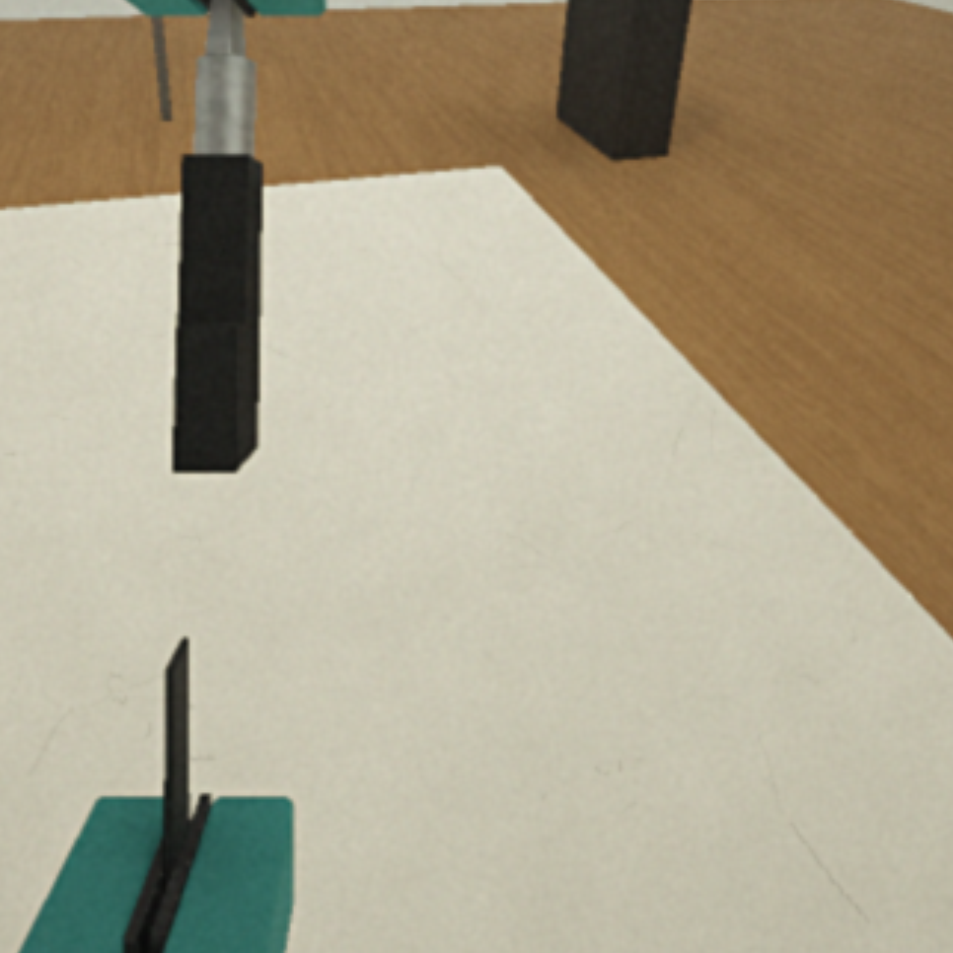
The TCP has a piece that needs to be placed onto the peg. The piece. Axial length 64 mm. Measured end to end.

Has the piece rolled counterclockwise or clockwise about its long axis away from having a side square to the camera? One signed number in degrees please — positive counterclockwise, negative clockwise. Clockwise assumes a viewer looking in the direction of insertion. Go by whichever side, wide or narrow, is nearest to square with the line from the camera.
-13
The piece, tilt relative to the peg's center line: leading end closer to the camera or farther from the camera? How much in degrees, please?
closer, 5 deg
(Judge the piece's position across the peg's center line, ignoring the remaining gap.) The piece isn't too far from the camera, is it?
Yes, it is.
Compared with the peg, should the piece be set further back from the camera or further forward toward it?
Further forward
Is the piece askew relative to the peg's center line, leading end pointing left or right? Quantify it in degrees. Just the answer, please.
left, 1 deg
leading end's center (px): (217, 461)
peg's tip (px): (177, 651)
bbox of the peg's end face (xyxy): [163, 635, 190, 669]
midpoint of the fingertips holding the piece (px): (223, 5)
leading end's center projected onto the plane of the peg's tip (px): (216, 594)
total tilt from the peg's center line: 5 deg
